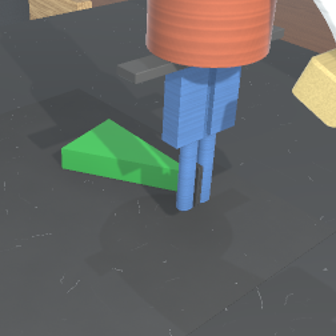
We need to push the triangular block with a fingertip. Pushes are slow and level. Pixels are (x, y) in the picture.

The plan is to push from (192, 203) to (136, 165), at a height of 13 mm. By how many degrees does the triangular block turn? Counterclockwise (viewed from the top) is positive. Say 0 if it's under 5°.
19
